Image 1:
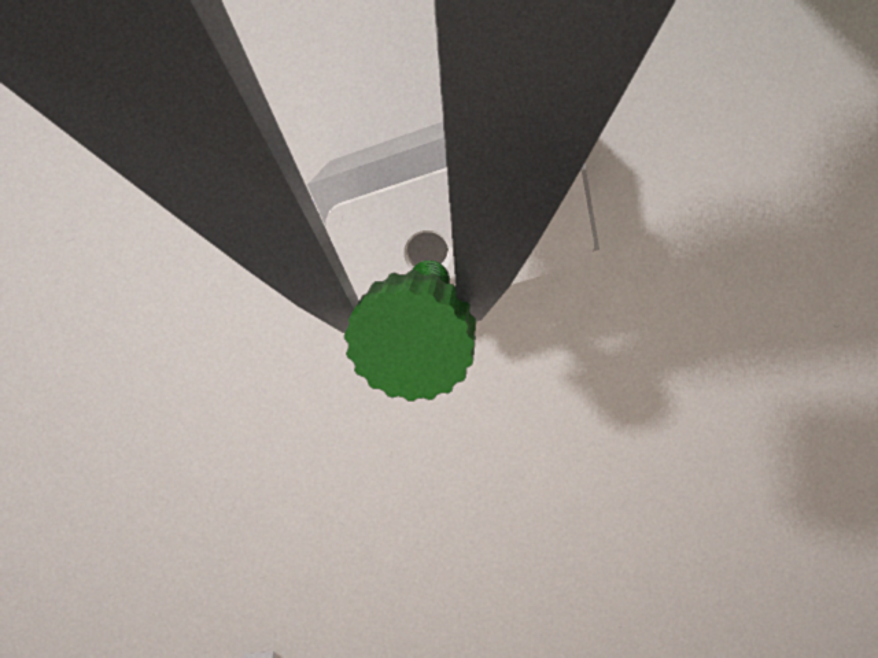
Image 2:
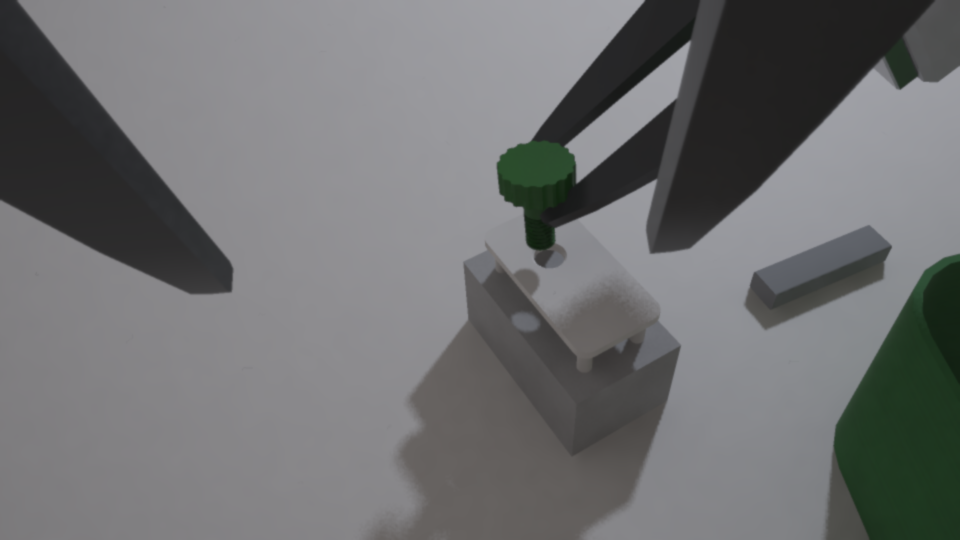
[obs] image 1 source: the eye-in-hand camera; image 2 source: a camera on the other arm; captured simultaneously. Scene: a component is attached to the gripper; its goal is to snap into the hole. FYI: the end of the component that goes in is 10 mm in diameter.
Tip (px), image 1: (430, 278)
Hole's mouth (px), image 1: (427, 253)
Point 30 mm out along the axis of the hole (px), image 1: (427, 306)
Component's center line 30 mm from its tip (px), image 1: (409, 346)
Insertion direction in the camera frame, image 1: [-0.02, -0.48, 0.88]
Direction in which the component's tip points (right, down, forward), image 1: [0.11, -0.50, 0.86]
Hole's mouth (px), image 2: (549, 255)
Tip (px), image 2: (540, 241)
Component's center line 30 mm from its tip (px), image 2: (536, 166)
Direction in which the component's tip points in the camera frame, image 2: [0.09, 0.73, 0.68]
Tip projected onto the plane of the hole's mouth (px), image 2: (540, 258)
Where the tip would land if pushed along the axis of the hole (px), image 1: (430, 265)
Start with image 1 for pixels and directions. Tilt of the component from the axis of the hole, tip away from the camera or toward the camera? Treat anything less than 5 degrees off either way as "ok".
ok
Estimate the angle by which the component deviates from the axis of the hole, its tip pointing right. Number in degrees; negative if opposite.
+7
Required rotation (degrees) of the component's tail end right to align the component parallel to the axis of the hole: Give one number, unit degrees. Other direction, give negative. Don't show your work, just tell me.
+7
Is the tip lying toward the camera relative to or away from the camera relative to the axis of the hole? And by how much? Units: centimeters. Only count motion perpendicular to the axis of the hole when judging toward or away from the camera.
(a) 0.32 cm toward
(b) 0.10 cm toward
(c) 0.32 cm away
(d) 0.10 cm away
c
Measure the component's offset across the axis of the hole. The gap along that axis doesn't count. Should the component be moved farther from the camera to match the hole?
No
